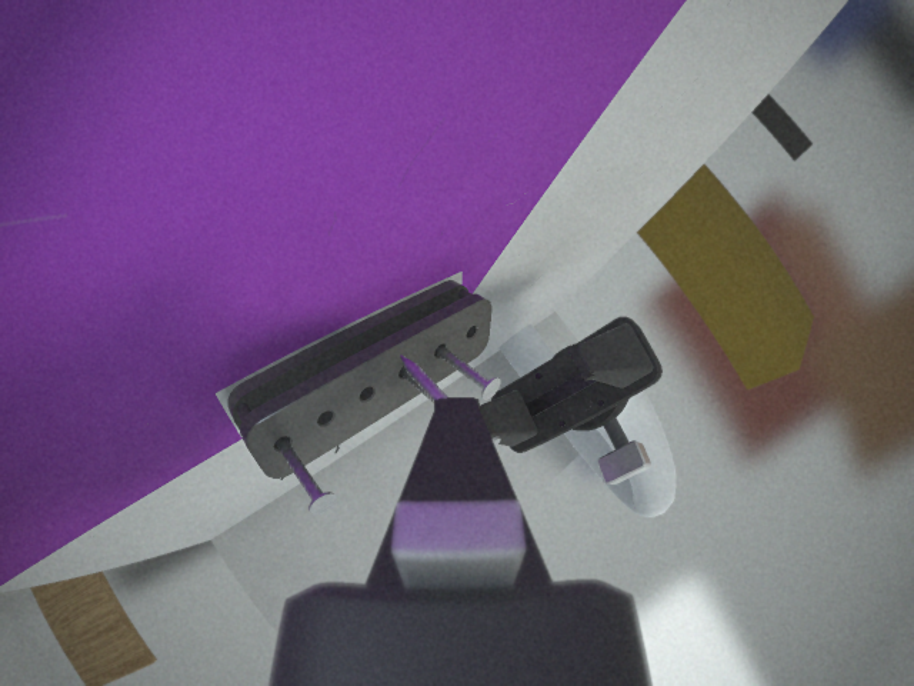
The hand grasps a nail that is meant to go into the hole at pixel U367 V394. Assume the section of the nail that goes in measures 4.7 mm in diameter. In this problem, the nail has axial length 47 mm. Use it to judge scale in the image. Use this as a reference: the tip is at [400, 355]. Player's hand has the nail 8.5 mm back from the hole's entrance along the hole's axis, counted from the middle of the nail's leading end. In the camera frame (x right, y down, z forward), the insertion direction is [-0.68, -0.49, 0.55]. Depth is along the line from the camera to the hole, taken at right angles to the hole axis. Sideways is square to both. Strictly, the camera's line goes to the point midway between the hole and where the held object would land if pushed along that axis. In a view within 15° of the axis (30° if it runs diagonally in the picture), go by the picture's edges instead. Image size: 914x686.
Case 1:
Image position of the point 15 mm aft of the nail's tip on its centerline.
[426, 383]
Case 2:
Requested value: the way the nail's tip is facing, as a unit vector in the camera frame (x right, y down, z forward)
[-0.65, -0.62, 0.43]
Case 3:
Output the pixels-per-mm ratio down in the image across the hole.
2.5
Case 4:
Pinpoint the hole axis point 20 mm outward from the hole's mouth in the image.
[397, 425]
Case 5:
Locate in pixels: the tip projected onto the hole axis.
[379, 406]
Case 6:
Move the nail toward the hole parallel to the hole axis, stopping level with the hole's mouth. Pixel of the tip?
[387, 344]
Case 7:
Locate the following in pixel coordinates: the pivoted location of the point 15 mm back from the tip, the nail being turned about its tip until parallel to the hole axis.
[427, 378]
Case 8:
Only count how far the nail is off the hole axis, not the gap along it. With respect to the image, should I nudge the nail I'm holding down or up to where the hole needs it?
down
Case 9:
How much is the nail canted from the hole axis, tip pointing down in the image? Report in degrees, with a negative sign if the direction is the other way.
-6
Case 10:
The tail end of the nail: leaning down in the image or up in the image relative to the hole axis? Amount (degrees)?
down, 6°
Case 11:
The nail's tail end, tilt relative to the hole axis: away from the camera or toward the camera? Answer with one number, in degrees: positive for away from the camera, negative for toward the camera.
9
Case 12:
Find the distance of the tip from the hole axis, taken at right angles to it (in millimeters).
22.9 mm
